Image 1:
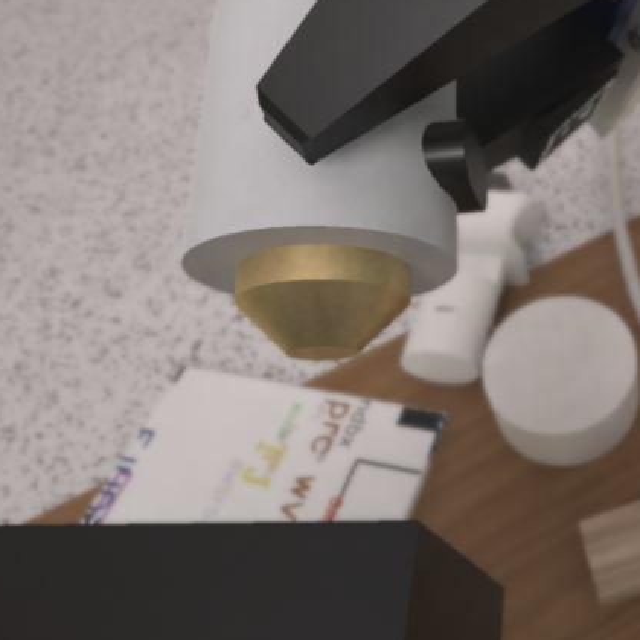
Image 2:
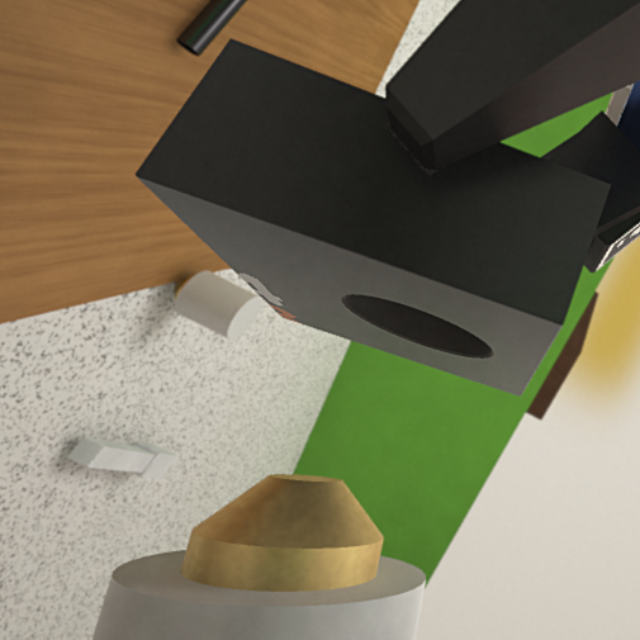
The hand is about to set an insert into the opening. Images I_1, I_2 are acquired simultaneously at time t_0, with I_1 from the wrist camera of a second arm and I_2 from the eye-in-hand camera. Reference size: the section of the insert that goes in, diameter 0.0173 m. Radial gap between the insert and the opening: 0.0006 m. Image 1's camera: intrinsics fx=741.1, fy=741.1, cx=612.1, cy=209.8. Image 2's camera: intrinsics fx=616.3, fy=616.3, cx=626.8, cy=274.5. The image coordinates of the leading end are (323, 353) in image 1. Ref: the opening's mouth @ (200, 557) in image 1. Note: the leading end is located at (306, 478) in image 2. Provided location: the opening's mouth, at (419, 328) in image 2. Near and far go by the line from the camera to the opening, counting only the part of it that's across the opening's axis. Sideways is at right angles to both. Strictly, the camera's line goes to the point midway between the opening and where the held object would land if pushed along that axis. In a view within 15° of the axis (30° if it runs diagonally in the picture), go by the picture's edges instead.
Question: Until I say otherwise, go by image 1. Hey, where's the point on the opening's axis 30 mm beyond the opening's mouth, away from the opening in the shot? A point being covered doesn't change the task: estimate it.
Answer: (284, 247)
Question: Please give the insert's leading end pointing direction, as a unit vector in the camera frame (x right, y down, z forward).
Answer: [0.09, 0.93, -0.37]
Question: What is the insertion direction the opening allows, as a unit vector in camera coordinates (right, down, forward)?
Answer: [0.01, 0.84, -0.54]
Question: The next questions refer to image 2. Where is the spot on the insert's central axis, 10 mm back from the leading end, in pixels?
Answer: (281, 584)
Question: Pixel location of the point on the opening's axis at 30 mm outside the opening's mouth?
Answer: (304, 591)
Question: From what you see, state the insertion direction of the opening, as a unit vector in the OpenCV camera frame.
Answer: [0.27, -0.88, 0.38]
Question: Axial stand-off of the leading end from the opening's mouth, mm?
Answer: 19.4 mm
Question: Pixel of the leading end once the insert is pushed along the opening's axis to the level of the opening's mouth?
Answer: (385, 307)
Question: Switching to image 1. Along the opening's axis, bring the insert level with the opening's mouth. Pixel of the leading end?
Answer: (278, 562)
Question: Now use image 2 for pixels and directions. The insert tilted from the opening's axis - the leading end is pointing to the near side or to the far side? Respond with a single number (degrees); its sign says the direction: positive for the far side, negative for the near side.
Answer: -3
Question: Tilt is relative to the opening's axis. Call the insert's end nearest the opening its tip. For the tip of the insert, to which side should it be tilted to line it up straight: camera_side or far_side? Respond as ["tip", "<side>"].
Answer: ["tip", "far_side"]
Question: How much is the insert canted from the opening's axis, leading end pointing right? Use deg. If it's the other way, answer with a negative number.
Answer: -12
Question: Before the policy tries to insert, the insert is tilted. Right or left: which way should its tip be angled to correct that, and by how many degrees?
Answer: Right, 12 degrees
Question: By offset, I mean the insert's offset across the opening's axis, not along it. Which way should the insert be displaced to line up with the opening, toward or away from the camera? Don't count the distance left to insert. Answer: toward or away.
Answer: away
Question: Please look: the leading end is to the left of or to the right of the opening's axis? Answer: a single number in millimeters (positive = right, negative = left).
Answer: -4.5
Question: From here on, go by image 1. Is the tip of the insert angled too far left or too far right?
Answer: Too far right
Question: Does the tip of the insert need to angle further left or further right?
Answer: Further left
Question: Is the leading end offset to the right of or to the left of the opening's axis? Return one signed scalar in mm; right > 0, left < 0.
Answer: 6.1
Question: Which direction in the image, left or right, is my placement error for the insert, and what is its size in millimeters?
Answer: Right, 6.1 mm
